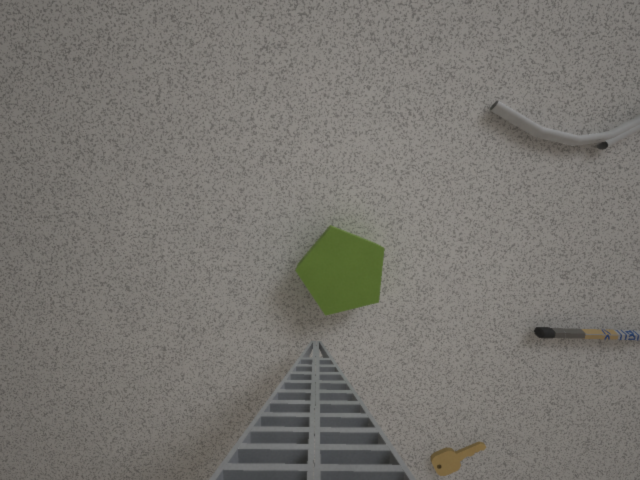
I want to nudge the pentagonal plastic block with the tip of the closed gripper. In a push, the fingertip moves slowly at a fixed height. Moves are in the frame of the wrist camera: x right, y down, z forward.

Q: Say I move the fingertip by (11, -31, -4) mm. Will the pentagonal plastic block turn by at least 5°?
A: No

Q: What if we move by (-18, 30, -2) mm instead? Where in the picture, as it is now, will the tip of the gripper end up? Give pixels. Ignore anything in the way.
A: (290, 389)
